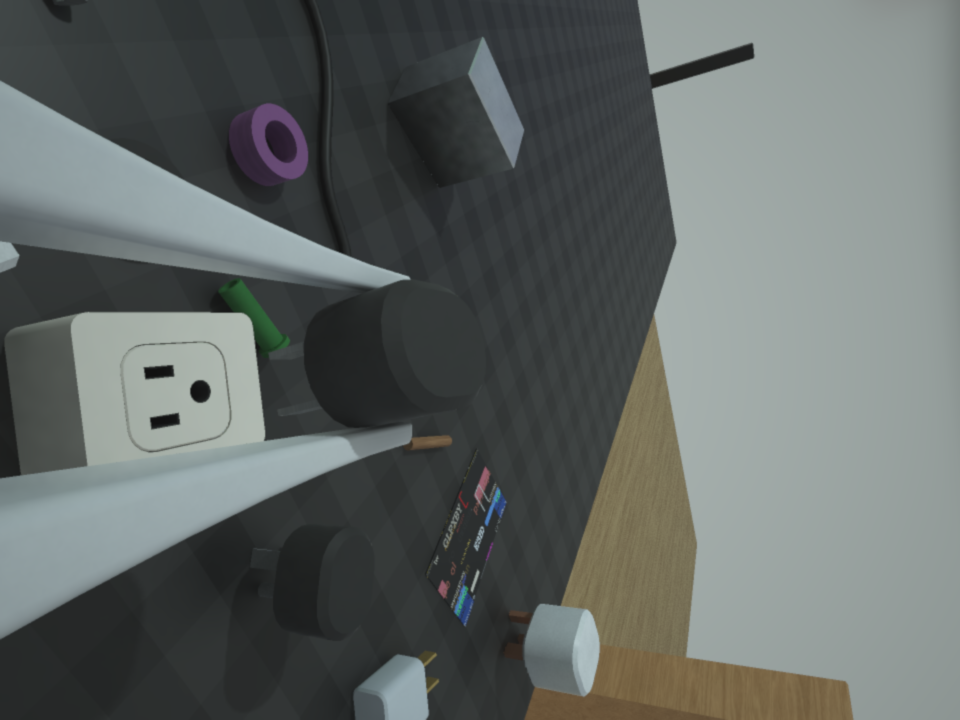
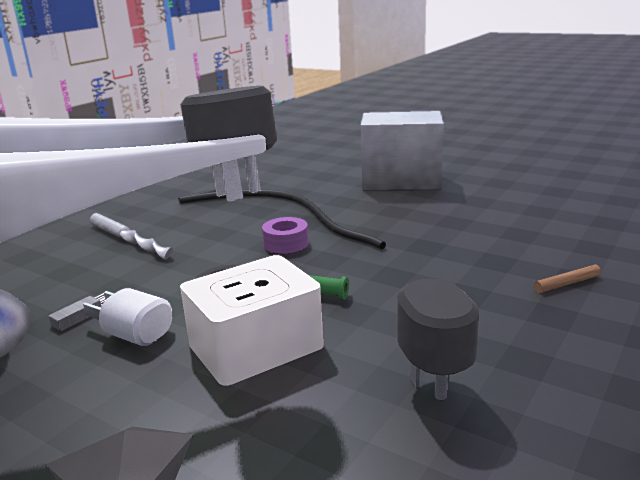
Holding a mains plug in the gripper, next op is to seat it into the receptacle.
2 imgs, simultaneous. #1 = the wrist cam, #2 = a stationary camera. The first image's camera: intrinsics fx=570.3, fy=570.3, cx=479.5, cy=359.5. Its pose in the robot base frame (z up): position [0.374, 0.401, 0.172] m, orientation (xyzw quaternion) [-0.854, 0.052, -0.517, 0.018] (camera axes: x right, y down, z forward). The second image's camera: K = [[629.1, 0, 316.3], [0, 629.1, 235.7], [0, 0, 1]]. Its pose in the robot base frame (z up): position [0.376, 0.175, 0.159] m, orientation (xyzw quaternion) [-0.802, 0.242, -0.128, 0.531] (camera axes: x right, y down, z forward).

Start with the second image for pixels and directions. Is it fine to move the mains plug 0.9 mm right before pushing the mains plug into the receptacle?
No. That move goes the wrong way. Tilt the mains plug's back end 3° right and 7° closer to the camera, pivoting on its tip. Roll it 4° counterclockwise, as seen from its back end. Shift the mains plug 0.9 mm left. Then guide it straight in.
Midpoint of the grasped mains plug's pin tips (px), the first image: (300, 383)
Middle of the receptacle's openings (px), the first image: (180, 394)
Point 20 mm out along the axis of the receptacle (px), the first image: (232, 389)
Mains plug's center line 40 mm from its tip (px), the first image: (443, 344)
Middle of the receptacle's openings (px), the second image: (249, 287)
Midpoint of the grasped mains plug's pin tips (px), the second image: (241, 194)
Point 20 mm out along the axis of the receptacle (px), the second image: (244, 245)
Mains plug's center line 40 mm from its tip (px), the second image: (225, 94)
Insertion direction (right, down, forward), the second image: [0.05, 0.91, 0.40]
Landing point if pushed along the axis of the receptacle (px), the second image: (251, 286)
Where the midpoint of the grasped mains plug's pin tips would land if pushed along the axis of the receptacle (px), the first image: (184, 393)
